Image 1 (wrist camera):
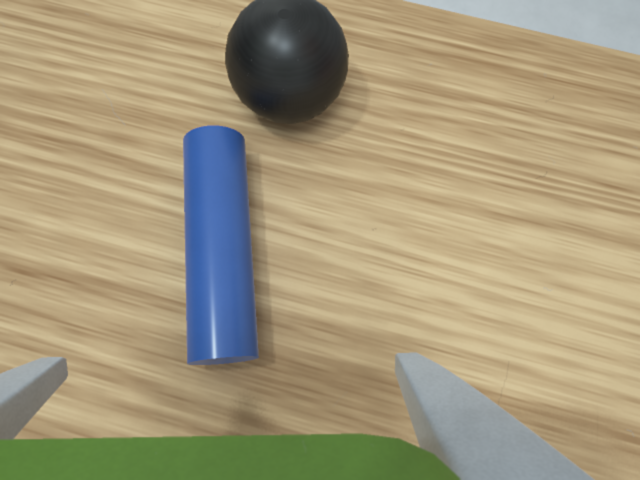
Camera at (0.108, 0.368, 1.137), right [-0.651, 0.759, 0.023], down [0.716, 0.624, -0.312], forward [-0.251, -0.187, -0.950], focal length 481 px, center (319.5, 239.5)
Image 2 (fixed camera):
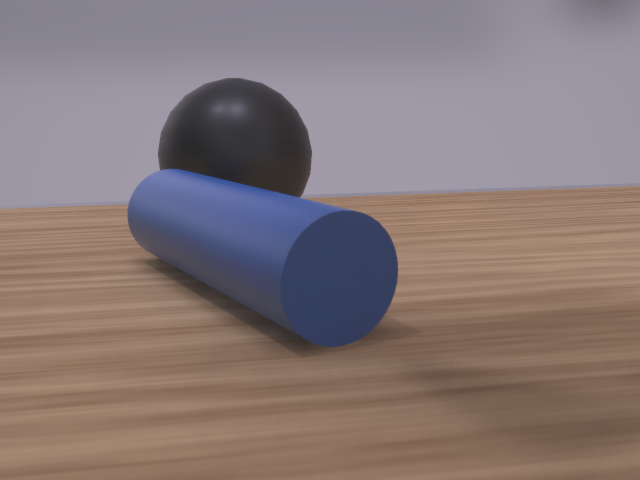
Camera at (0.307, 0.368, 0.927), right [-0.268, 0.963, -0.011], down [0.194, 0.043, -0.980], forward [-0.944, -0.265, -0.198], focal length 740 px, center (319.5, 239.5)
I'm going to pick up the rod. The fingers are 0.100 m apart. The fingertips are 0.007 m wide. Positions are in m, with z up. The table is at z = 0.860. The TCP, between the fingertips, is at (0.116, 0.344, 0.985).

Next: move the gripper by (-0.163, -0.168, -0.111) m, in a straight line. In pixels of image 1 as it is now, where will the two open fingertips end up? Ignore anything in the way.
(170, 19) and (318, 20)

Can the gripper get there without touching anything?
No

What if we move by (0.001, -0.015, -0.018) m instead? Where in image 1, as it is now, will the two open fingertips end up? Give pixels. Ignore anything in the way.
(62, 343) and (352, 339)

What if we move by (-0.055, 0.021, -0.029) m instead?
(252, 296) and (511, 294)

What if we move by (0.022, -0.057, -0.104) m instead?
(56, 338) and (249, 336)
